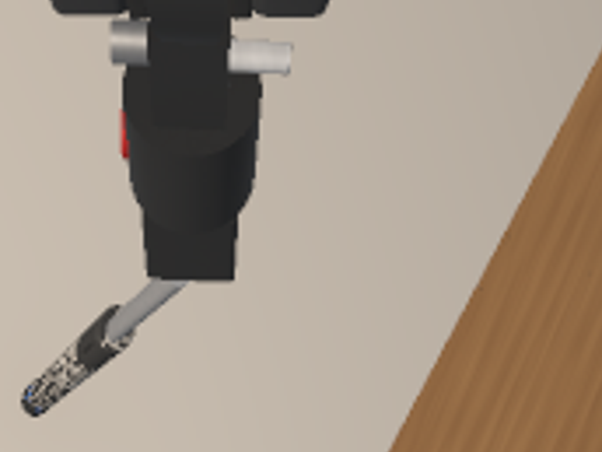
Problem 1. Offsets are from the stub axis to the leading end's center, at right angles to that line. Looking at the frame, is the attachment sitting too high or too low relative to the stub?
Too low

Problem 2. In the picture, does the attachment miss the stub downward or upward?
It misses downward in the picture.

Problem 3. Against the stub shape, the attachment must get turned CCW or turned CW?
CW

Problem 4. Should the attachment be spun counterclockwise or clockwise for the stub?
Clockwise

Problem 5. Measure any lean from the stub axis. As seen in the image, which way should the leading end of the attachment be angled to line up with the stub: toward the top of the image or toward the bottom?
top

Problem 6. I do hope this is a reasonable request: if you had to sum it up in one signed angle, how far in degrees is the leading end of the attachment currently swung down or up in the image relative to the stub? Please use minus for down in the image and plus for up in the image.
-18°

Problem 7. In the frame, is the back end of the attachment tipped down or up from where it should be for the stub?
up

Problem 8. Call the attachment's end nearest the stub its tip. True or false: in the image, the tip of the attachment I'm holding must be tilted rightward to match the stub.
False

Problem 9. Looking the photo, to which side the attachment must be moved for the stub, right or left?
Right

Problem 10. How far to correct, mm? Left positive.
-8.6 mm
